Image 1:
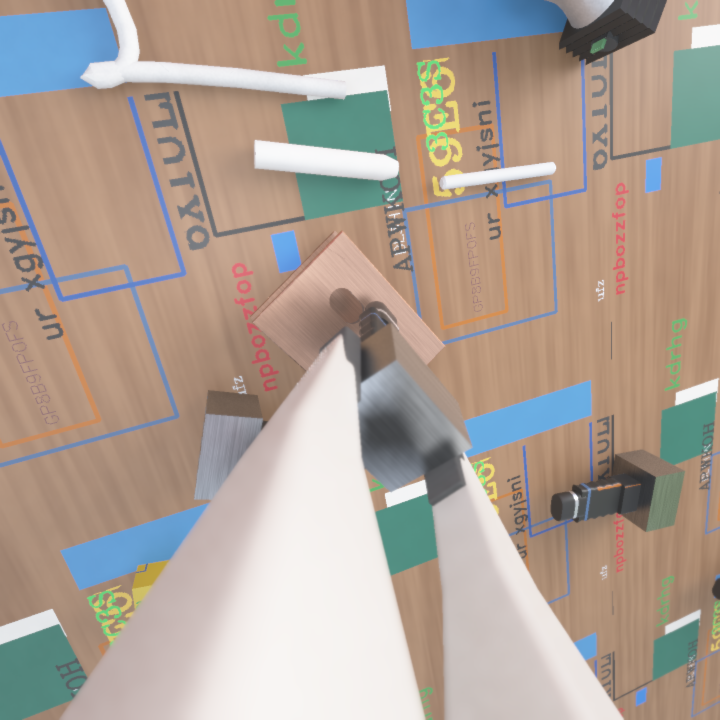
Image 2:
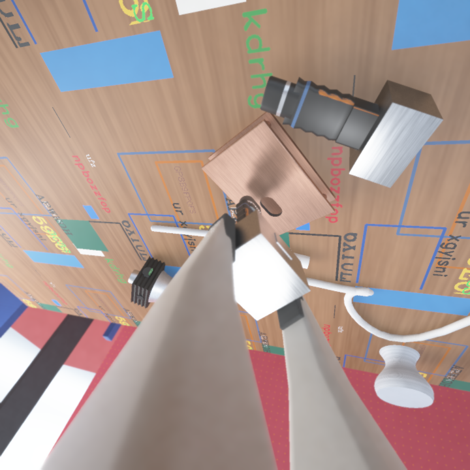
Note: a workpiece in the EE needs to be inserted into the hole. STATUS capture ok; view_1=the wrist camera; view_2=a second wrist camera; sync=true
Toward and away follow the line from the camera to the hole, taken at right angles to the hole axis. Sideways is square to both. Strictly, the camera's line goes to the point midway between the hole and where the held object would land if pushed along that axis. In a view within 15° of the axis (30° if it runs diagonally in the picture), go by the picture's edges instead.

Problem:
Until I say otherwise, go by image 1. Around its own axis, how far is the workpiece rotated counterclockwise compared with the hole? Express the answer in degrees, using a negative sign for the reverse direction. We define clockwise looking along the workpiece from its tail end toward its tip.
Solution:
-2.8
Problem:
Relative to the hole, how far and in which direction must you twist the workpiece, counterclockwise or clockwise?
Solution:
Twist it 2.8° counterclockwise.
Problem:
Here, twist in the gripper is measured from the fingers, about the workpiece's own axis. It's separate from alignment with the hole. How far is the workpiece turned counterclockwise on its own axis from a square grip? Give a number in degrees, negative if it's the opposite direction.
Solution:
-6.3
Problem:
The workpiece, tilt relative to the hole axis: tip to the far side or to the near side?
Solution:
far side
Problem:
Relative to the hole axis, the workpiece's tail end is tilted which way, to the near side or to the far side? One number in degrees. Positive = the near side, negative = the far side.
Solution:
+6.6
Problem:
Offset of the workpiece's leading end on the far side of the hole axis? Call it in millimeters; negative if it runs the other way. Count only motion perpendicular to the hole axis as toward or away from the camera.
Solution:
+12.4
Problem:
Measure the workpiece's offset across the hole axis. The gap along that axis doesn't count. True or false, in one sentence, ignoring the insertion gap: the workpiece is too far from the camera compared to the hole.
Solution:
True, it is too far from the camera.
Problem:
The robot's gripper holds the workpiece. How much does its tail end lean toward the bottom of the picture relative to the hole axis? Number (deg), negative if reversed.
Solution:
+20.9
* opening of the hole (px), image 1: [347, 306]
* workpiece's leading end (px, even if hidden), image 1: [380, 316]
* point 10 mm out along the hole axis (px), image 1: [353, 310]
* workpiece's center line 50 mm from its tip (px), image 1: [388, 387]
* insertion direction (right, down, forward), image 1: [-0.28, -0.26, 0.92]
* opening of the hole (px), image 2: [271, 207]
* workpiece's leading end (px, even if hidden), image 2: [249, 205]
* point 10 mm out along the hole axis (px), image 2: [267, 217]
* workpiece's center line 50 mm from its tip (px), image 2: [255, 251]
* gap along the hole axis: 7.0 mm
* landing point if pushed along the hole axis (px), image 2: [252, 199]
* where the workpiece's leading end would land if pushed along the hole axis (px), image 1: [375, 314]
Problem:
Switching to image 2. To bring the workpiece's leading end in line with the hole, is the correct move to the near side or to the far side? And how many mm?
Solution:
far side, 1.5 mm
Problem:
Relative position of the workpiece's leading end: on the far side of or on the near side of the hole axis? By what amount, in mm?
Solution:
near side, 1.5 mm
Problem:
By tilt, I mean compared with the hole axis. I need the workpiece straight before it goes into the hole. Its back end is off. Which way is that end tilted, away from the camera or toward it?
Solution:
Toward the camera.
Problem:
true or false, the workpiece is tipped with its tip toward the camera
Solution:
false
